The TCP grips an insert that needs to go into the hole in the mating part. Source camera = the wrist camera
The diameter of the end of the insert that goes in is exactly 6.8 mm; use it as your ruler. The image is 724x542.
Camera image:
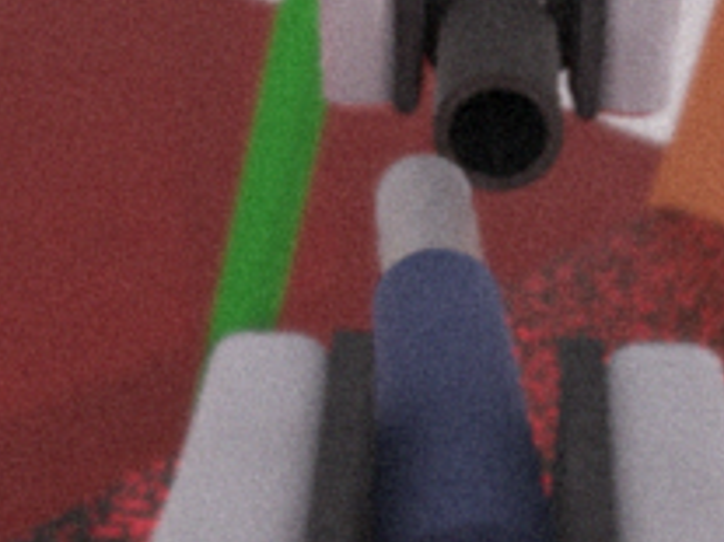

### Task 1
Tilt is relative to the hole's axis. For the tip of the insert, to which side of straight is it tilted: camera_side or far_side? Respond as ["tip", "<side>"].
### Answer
["tip", "far_side"]

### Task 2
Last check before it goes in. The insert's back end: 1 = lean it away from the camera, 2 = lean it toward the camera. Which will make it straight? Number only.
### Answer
1

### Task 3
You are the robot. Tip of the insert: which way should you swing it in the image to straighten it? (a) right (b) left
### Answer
a

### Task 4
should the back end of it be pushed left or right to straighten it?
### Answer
left

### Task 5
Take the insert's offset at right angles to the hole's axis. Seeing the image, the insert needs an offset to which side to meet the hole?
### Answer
The right
